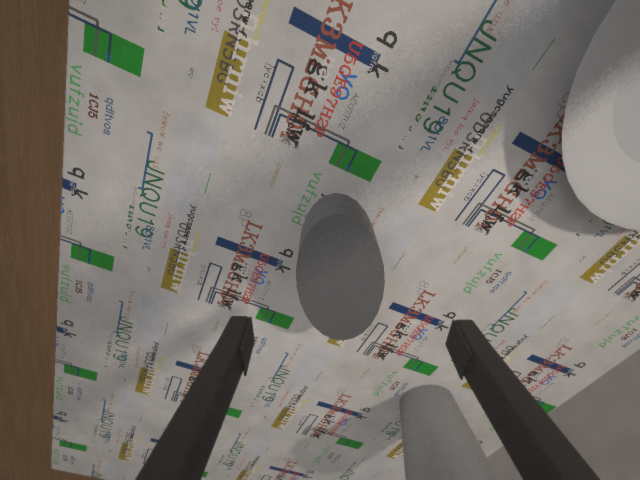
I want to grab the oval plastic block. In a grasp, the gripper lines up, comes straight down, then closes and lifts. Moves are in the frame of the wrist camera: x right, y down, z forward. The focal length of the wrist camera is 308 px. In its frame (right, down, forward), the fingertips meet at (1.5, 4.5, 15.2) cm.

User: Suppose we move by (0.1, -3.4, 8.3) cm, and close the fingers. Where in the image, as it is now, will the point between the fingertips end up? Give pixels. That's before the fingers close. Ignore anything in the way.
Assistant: (341, 254)

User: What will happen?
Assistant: It's held firmly, and lifts cleanly.
